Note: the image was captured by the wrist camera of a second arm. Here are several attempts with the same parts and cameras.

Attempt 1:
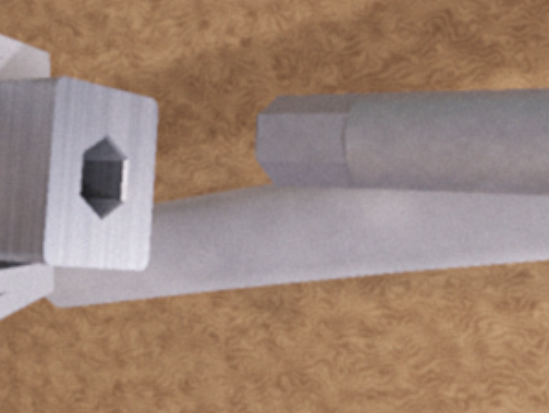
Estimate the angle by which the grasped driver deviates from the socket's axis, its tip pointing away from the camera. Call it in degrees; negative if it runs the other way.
-1
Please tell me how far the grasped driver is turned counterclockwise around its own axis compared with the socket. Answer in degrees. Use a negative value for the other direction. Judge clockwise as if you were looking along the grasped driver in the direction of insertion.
2

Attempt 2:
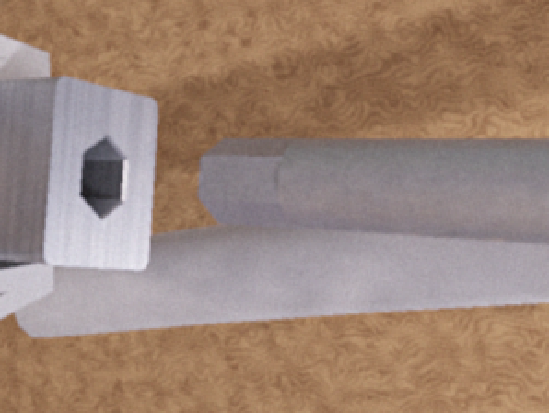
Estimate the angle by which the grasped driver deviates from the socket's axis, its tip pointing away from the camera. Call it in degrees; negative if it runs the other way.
0
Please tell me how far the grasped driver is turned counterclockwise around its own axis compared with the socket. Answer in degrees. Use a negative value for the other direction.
0

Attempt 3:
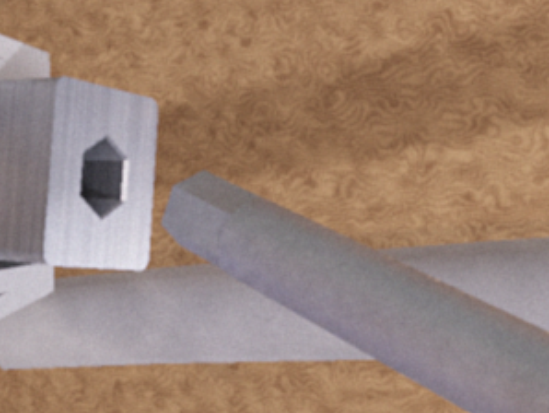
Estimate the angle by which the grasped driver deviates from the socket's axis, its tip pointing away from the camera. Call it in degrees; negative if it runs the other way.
12
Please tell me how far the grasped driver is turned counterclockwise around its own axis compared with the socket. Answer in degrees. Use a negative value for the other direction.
2

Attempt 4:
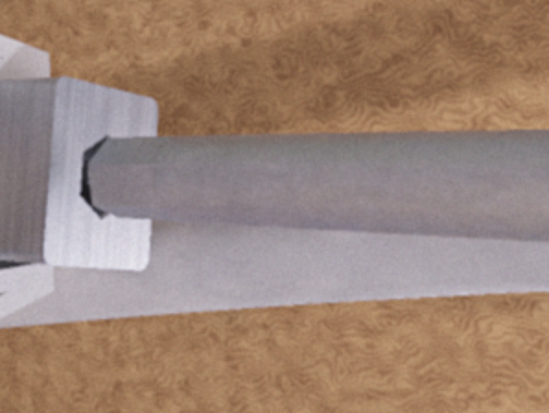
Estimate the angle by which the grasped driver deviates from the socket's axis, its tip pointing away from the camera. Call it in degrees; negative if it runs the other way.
2
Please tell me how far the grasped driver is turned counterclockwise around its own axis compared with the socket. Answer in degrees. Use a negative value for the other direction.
16

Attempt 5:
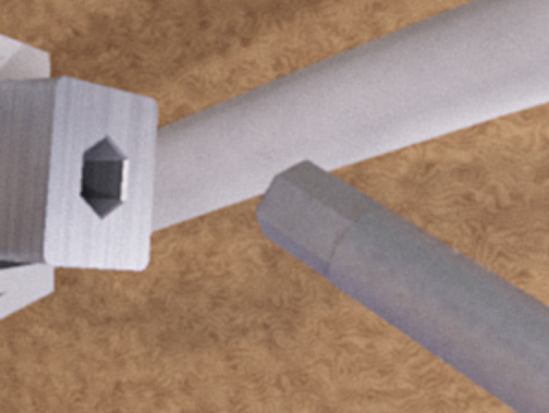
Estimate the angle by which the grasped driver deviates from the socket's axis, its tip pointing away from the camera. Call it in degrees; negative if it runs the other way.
1
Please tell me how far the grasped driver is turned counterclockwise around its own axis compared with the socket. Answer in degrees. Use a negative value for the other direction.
0

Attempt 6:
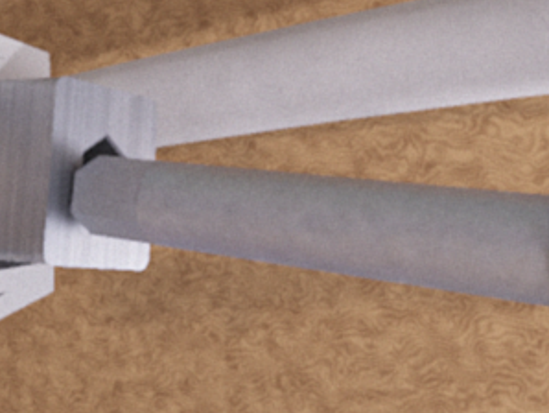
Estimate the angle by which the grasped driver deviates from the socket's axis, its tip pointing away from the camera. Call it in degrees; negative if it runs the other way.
0
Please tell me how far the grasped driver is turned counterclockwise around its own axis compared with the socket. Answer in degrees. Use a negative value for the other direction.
0

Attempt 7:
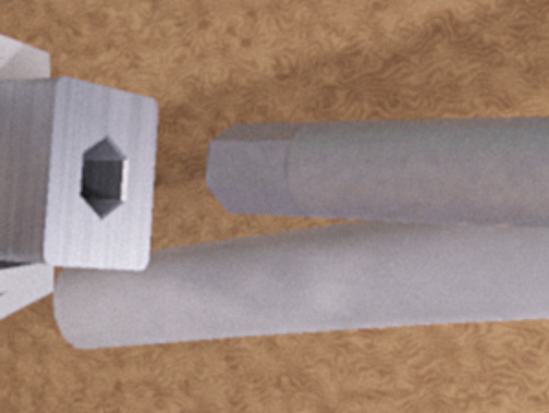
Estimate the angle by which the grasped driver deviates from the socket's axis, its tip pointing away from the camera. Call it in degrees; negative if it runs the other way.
3
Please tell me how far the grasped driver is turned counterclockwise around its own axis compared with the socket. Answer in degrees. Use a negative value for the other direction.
0

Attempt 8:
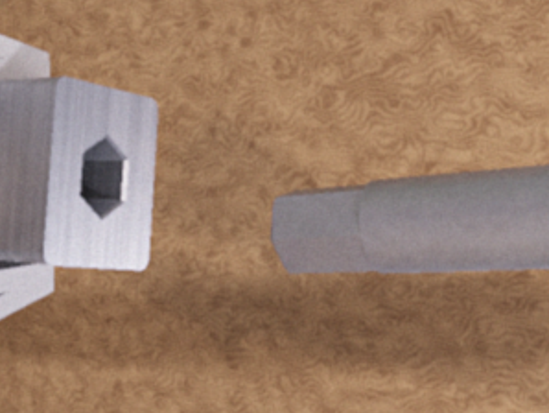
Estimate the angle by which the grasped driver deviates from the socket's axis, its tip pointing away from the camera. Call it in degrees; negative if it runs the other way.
-1
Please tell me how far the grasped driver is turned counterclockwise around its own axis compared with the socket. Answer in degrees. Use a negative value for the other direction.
-16
